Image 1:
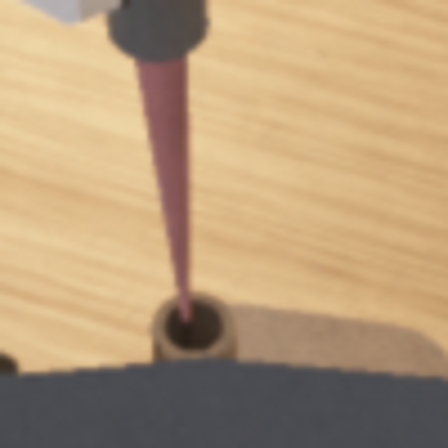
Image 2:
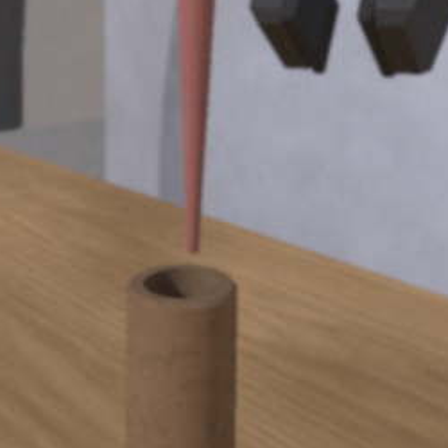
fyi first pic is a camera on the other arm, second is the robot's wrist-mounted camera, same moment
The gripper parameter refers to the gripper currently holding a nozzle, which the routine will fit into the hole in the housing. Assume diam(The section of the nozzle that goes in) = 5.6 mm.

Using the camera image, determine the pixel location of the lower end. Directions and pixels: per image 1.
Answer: (186, 316)
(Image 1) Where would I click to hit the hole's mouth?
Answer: (193, 326)
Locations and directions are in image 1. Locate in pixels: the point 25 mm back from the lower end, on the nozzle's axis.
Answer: (173, 187)
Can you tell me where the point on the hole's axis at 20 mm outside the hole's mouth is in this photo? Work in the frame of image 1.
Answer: (190, 234)
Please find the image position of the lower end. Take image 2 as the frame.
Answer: (192, 251)
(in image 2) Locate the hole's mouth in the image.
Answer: (182, 282)
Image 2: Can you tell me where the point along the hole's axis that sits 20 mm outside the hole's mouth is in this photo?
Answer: (183, 72)
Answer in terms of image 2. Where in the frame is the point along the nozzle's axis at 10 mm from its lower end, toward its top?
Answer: (194, 147)
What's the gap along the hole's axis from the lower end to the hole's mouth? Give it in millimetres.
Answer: 3.0 mm
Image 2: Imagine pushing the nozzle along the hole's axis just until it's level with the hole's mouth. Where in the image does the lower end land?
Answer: (192, 282)
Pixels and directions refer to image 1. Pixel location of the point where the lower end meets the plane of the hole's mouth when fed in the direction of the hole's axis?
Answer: (186, 329)
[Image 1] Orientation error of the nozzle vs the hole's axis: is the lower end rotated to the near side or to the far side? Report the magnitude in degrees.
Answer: 3° to the near side
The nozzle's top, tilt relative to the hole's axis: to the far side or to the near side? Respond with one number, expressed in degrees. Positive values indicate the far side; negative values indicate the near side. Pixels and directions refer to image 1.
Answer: 3
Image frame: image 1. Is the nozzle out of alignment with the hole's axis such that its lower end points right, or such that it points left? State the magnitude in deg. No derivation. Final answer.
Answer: 2° right
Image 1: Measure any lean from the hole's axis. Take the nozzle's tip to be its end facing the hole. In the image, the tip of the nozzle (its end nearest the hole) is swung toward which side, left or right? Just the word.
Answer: right
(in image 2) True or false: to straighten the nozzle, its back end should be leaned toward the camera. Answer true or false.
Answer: false
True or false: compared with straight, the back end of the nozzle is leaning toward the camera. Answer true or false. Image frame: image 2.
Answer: true
